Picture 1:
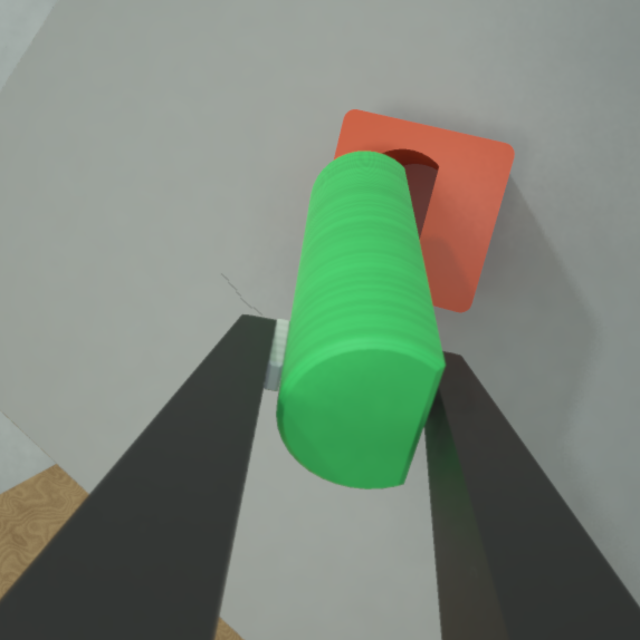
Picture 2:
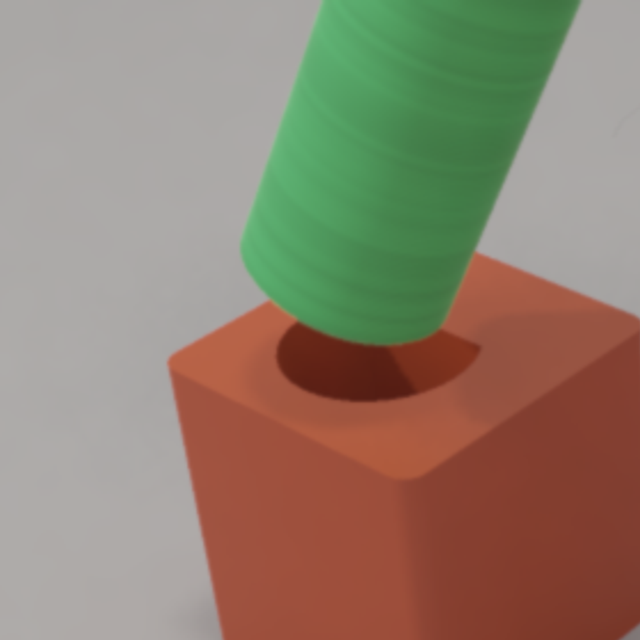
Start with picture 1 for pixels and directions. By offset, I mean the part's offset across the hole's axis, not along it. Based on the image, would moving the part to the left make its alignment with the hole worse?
Yes
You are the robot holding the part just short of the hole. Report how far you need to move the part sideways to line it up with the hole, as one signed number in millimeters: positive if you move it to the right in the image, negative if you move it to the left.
+8.2 mm
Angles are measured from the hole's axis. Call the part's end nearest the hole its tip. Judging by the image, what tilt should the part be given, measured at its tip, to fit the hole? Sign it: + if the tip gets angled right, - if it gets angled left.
9°
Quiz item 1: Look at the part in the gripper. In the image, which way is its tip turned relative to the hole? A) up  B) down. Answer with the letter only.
A
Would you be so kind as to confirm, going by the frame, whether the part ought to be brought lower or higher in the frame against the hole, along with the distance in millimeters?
Higher, 1.2 mm
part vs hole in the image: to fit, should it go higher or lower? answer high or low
high
